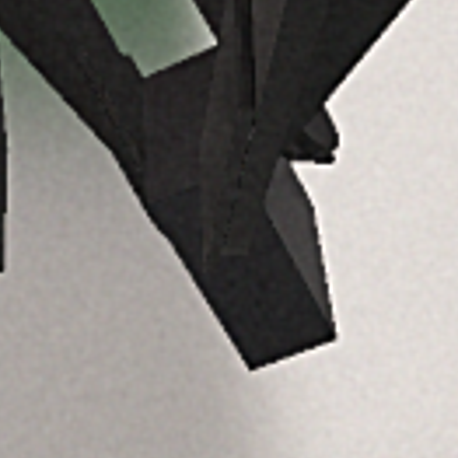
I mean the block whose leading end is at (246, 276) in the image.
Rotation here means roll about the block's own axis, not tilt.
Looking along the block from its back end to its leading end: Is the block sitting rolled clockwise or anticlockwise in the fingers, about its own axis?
anticlockwise
